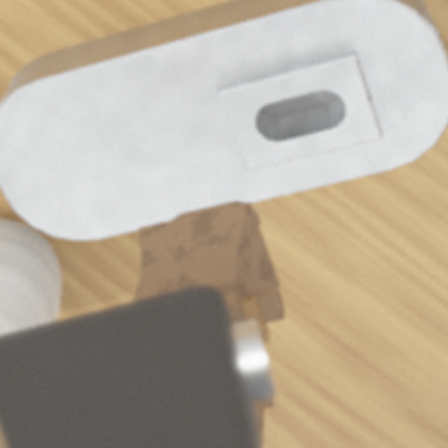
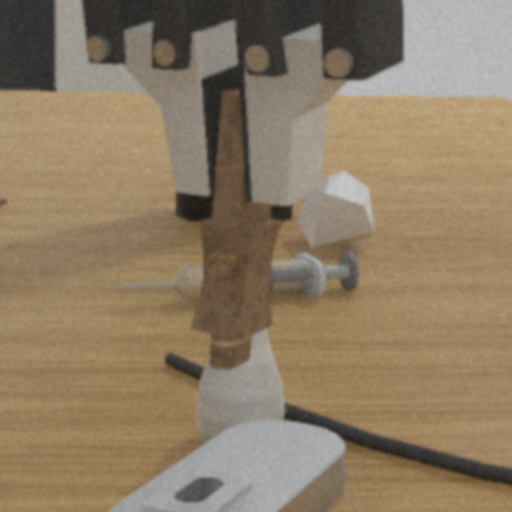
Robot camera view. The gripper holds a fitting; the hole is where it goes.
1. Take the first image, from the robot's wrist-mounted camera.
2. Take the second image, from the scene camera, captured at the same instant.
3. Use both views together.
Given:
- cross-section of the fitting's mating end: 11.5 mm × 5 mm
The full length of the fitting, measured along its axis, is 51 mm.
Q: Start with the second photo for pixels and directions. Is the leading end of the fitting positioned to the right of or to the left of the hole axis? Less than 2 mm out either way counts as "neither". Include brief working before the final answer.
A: Tip at (229, 362), hole at (199, 489)
Gap along the axis ≈ 21.4 mm
Pushed straight in, it lands at (227, 468)
Its miss has a component of 27.9 px to the right
Scale that way ≈ 5.27 px/mm
Offset = 27.9 / 5.27 = 5.3 mm
Final answer: Right
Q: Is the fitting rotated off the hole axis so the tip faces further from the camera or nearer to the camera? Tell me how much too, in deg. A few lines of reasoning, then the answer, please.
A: If it were straight, the fitting would be seen about 72° from end-on
It's seen about 72° from end-on
Its back end leans 72 - 72 = 0°
Final answer: 0°
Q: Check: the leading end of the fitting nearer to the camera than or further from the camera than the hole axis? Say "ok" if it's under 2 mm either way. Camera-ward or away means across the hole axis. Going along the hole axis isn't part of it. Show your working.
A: The second photo: tip at (229, 362), hole at (199, 489)
The first photo: tip at (213, 224), hole at (300, 116)
Let g be the gap along the axis, d the offset away from the second photo's camera, and s the offset to the right in the second photo
s ≈ 5.3 mm
In the second photo it looks 23.7 mm out along the axis: 0.92 g + 0.4 d - 0.01 s = 23.7
In the first photo it looks -11.3 mm across the axis (right is positive): -0.76 d - 0.65 s = -11.3
Solving: g = 21.3 mm, d = 10.3 mm
Final answer: Further
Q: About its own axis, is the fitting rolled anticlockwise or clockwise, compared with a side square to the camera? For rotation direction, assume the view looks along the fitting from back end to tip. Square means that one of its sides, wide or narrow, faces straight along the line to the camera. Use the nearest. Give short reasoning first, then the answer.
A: Across its tip, its midline runs from (218, 359) to (240, 364)
Square to the camera, that would run from (217, 361) to (242, 363)
So it's rolled about 25° clockwise
Final answer: Clockwise
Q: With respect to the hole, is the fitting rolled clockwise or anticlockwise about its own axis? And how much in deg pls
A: Anticlockwise, 1°
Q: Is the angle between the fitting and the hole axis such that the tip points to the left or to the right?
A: Left
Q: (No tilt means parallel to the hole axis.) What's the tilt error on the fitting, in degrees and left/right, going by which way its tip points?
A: 4° left
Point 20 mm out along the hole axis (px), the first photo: (306, 194)
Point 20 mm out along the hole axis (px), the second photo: (200, 386)
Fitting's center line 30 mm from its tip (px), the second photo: (242, 207)
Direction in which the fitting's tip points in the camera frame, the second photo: [-0.09, 0.98, 0.20]
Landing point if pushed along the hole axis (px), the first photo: (219, 137)
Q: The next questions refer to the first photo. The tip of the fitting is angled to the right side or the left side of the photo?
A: It is angled to the right side.
